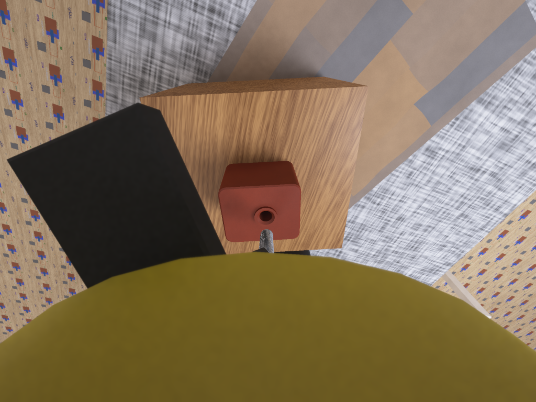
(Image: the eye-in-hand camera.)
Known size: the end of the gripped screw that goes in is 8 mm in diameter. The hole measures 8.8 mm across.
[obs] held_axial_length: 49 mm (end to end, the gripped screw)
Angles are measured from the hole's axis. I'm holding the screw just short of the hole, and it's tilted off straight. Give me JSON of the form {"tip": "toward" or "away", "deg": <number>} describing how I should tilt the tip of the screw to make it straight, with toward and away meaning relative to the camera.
{"tip": "toward", "deg": 18}
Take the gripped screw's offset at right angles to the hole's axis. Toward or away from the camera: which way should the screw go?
Toward the camera
